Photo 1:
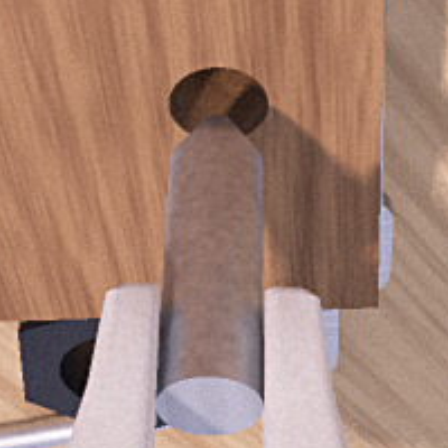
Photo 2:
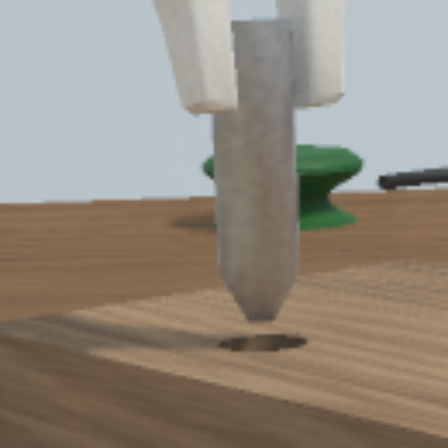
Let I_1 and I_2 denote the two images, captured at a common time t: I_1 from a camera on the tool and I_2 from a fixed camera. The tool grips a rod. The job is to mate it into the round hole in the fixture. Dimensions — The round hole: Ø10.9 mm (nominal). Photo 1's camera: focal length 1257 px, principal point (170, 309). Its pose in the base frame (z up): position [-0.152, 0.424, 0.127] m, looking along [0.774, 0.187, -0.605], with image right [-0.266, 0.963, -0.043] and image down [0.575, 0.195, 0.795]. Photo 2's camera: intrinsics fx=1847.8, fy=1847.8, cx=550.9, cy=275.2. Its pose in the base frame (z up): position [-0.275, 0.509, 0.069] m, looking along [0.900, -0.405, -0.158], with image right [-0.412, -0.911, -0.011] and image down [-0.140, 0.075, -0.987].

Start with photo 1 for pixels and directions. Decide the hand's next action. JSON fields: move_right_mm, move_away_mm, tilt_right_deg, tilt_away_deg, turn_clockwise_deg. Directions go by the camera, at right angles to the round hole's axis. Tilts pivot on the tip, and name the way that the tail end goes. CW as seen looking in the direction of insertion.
{"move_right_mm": 0.1, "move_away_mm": -0.3, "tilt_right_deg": 0, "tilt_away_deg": 0, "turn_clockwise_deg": 0}
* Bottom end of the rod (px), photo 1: (217, 125)
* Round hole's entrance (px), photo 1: (218, 105)
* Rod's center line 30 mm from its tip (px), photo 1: (211, 352)
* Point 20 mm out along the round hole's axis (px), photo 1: (214, 245)
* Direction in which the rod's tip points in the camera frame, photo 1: [0.04, -0.80, 0.60]
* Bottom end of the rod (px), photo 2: (261, 320)
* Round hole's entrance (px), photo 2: (263, 343)
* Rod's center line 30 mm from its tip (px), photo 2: (251, 71)
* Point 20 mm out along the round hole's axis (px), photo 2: (257, 179)
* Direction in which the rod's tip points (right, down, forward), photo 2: [0.01, 0.99, 0.16]
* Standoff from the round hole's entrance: 2.7 mm
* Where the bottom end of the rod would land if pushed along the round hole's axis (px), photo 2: (262, 342)
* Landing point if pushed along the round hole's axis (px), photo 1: (217, 107)
